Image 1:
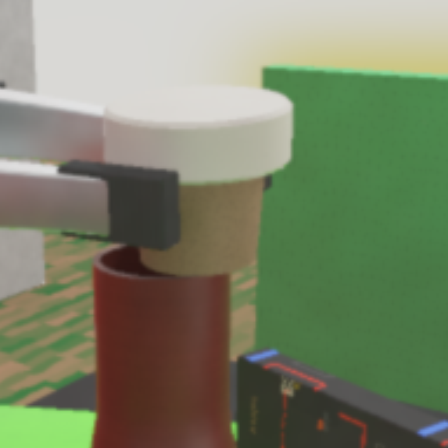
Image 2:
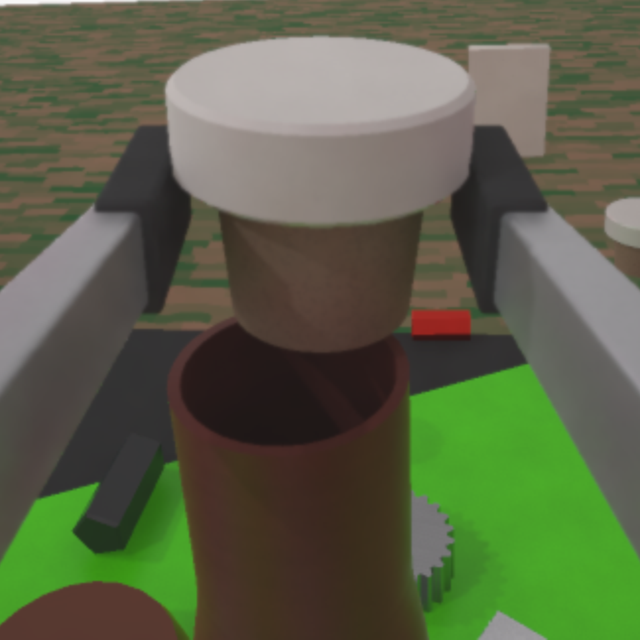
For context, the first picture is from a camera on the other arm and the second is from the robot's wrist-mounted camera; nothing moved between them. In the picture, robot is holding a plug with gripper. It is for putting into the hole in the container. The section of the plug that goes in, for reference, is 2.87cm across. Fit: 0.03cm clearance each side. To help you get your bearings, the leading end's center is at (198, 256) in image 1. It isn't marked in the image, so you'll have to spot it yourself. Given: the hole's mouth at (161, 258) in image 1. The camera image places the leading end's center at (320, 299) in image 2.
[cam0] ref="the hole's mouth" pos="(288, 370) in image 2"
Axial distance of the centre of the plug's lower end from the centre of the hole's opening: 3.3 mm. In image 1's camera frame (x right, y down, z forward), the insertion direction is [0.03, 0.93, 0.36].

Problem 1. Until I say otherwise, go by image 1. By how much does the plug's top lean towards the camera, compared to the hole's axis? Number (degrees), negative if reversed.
2.8
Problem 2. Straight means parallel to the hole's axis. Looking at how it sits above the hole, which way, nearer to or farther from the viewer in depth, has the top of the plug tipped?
Toward the viewer
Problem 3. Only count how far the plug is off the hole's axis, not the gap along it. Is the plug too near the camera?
Yes
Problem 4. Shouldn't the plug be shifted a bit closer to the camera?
No
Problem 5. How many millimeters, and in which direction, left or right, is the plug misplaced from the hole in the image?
8.4 mm, right
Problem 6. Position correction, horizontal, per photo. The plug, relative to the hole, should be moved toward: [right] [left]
Left
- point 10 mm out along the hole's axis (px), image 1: (161, 217)
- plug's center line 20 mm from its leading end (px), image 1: (197, 169)
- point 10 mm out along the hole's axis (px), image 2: (283, 307)
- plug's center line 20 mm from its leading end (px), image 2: (320, 174)
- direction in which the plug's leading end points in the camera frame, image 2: [0.00, 0.92, 0.39]
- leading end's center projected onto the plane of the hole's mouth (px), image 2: (322, 319)
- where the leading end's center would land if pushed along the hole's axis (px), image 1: (198, 270)
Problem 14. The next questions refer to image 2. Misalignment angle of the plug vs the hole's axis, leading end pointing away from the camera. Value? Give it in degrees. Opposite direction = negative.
-0.2
